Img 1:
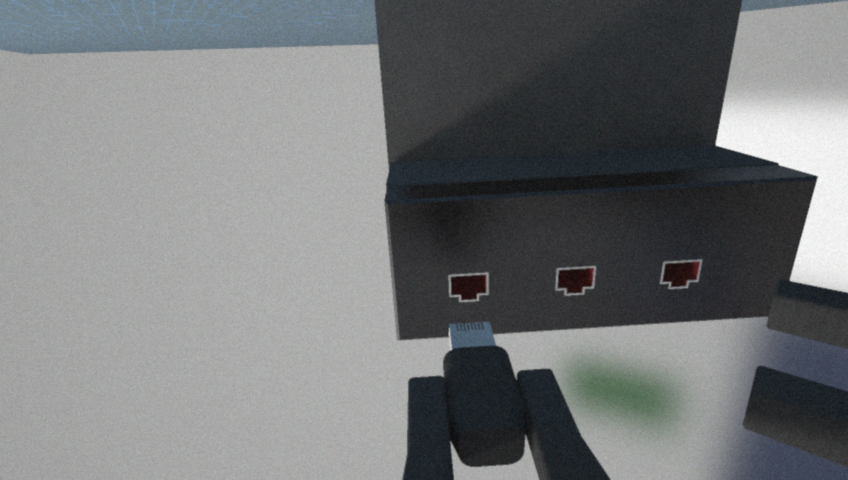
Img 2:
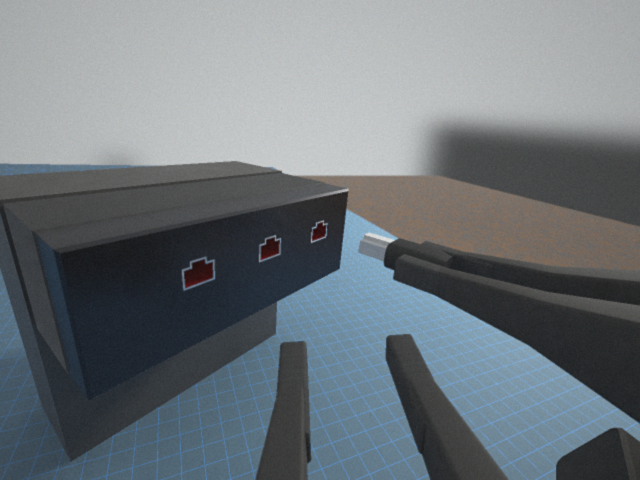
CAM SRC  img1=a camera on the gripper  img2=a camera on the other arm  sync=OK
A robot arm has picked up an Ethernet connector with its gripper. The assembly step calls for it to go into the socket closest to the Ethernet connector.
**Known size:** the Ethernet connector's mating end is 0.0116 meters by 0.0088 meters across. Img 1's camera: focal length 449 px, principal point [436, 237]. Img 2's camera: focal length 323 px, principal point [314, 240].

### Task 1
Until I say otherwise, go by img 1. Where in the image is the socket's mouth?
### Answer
[468, 284]
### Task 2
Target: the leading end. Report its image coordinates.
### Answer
[469, 332]
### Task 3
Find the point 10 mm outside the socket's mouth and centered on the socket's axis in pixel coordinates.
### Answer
[472, 299]
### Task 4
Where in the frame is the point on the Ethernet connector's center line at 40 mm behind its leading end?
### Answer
[490, 443]
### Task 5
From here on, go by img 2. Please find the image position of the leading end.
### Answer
[364, 243]
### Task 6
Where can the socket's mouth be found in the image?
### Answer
[319, 232]
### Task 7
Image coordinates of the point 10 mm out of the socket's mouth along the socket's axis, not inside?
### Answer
[334, 237]
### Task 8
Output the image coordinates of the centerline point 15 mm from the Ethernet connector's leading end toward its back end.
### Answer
[391, 252]
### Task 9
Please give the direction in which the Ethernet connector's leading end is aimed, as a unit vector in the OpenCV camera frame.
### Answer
[-0.78, -0.27, 0.57]
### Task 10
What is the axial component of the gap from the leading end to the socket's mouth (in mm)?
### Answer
27.0 mm
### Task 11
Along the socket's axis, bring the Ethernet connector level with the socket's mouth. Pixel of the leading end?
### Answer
[322, 229]
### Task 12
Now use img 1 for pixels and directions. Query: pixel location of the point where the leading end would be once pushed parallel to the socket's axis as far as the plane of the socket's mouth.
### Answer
[460, 288]
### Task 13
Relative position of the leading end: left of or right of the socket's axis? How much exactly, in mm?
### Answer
Left, 3.1 mm
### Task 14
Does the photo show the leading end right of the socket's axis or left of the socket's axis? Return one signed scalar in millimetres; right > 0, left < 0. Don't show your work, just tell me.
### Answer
-3.1
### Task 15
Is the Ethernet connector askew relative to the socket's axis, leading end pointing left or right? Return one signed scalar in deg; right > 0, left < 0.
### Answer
0.3
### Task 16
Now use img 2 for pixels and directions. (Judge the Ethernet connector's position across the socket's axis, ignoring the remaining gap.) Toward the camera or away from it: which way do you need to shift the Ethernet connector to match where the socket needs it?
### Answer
Toward
